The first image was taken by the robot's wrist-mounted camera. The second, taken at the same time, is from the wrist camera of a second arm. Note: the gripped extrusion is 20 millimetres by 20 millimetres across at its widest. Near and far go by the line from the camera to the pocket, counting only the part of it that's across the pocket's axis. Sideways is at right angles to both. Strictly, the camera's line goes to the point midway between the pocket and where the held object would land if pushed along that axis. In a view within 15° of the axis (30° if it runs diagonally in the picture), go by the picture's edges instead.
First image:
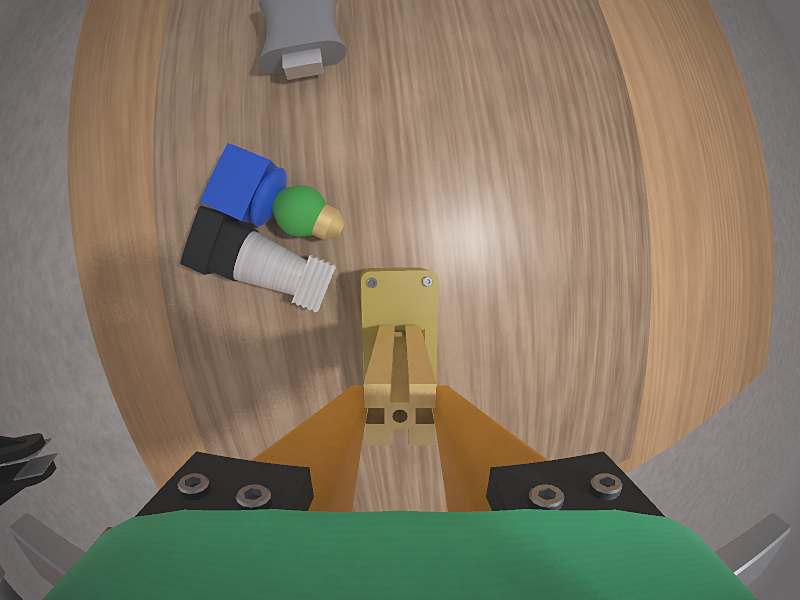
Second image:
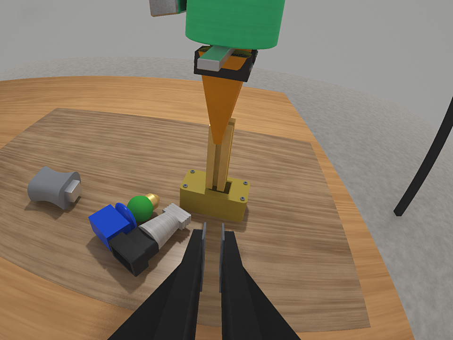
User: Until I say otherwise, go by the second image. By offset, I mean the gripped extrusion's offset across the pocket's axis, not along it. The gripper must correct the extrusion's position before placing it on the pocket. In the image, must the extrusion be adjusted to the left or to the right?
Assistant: To the right

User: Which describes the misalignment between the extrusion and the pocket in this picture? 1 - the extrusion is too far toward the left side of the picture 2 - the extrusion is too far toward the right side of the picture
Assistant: 1

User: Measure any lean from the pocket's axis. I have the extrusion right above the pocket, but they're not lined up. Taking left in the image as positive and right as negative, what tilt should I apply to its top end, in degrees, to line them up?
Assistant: -2°

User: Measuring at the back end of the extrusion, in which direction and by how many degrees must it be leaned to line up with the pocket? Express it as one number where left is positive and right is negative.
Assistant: -2°

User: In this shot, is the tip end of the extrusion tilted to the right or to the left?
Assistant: It's tilted to the right.

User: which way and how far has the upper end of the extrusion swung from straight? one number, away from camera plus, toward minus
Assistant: -7°

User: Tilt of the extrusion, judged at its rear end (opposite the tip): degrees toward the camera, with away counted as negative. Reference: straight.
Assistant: 7°

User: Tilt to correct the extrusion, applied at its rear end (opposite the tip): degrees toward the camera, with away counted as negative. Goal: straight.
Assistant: -7°

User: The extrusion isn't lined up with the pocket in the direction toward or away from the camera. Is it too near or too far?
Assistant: Too near
